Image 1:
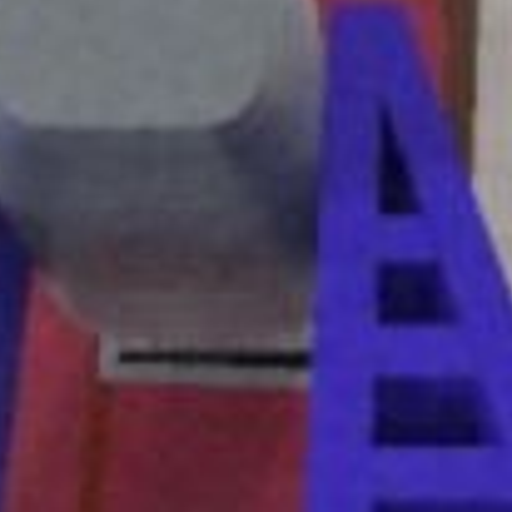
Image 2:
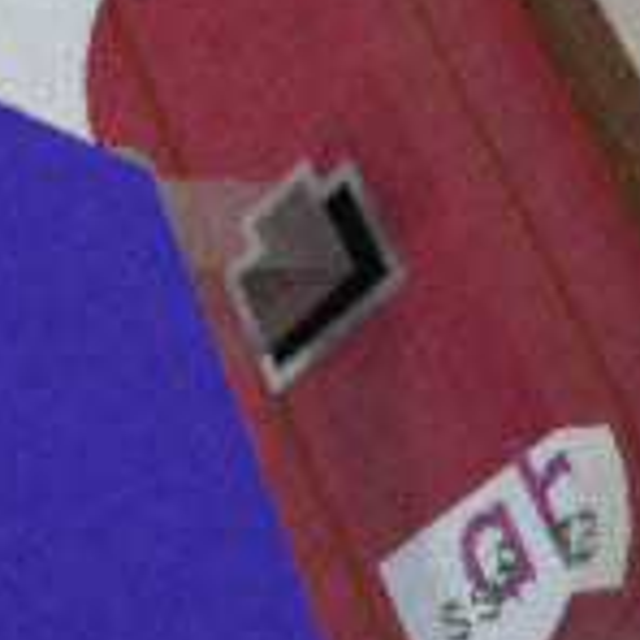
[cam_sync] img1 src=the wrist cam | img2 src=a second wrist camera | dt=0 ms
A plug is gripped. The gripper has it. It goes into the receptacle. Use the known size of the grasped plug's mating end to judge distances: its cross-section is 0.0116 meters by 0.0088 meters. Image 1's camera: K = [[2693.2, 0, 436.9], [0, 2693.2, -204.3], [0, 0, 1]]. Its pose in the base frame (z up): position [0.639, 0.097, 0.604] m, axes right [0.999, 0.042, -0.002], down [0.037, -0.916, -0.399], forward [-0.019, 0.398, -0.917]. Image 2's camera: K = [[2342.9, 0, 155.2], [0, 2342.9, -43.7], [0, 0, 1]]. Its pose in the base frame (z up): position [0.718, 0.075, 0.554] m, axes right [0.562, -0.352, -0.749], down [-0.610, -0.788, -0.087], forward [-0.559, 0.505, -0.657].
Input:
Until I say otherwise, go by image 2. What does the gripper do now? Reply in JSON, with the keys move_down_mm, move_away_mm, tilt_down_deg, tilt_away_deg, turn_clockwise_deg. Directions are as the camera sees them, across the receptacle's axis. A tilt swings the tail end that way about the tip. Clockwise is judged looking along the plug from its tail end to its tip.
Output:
{"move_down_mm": 0.0, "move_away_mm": 0.0, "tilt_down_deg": 0, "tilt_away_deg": 0, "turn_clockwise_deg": 2}
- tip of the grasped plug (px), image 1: (220, 296)
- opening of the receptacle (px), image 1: (223, 306)
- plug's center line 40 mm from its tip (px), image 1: (151, 97)
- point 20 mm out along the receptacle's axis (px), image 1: (195, 223)
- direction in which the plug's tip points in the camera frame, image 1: [0.01, 0.40, 0.92]
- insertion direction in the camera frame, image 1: [0.00, 0.40, 0.92]
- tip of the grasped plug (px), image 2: (283, 276)
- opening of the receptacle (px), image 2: (311, 276)
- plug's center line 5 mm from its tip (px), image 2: (227, 276)
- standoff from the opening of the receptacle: 2.6 mm
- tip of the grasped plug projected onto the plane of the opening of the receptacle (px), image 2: (311, 276)
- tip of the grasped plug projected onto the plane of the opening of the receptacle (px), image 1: (223, 306)
